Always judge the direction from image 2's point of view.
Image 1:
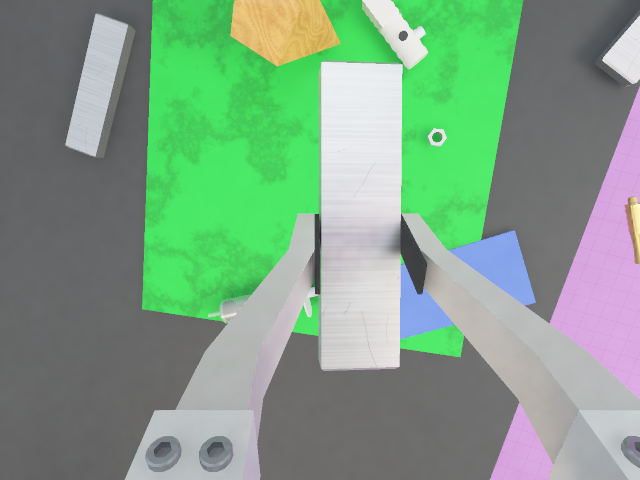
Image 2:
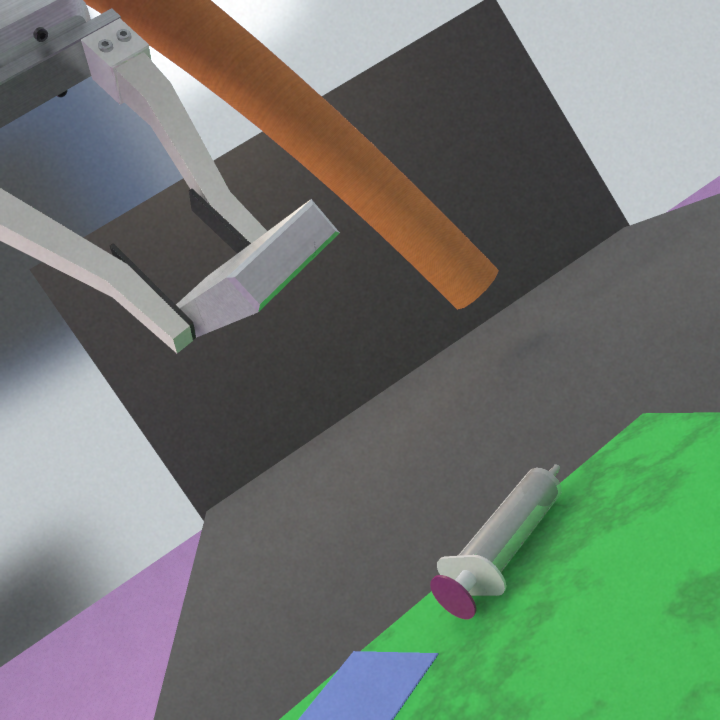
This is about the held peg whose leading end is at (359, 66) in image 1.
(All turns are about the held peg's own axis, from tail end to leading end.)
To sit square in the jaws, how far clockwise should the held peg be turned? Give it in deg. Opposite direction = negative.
5

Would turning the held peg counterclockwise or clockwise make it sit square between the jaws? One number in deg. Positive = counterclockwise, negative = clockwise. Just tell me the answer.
-5
